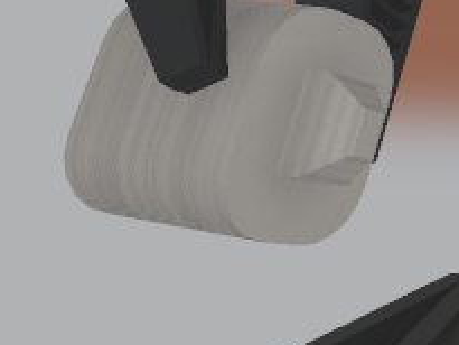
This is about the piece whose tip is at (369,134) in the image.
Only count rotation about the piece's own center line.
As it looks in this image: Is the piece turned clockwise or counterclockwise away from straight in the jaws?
counterclockwise
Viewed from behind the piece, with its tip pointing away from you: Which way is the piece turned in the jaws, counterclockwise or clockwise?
clockwise
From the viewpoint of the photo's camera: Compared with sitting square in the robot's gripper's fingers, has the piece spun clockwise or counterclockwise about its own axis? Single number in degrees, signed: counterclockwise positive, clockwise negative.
11
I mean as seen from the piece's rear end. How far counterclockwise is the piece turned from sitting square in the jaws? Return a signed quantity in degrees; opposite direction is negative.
-11
